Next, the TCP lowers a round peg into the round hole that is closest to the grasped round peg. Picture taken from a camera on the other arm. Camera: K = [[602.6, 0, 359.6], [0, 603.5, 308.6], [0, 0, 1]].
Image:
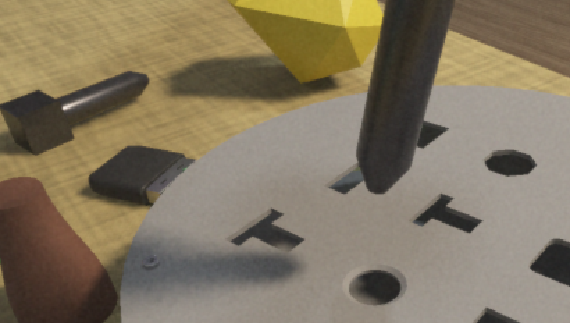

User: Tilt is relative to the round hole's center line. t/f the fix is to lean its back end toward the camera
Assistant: true
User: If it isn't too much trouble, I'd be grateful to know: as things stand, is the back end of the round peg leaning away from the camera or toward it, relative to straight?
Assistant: Away
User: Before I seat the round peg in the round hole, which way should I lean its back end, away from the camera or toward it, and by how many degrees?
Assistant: Toward the camera, by 2 degrees.
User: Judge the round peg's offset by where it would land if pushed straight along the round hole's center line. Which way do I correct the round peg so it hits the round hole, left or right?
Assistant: left
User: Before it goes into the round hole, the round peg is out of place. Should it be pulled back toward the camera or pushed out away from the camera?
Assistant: Pulled back
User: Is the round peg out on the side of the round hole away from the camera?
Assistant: Yes
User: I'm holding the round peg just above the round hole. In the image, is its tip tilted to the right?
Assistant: No
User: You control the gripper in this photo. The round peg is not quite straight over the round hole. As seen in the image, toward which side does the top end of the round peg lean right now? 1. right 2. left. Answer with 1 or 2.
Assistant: 1
